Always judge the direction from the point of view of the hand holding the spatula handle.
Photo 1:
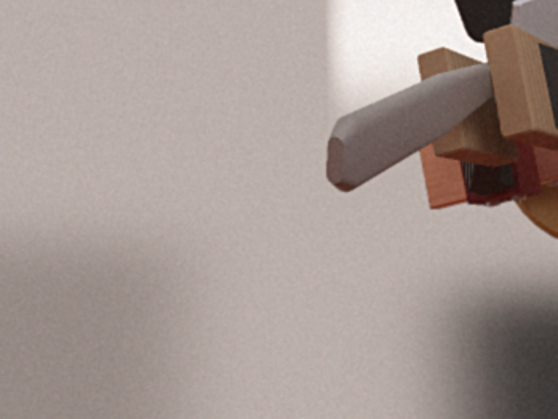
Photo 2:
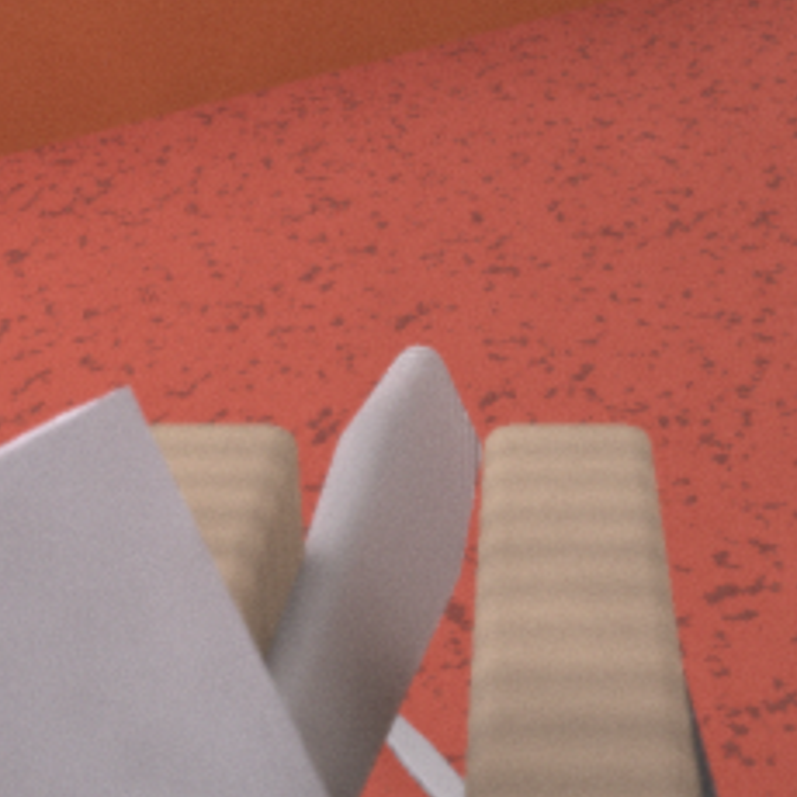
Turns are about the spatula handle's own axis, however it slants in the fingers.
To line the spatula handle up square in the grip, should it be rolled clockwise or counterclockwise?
Clockwise
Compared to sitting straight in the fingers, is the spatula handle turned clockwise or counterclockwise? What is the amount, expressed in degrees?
Counterclockwise, 24°
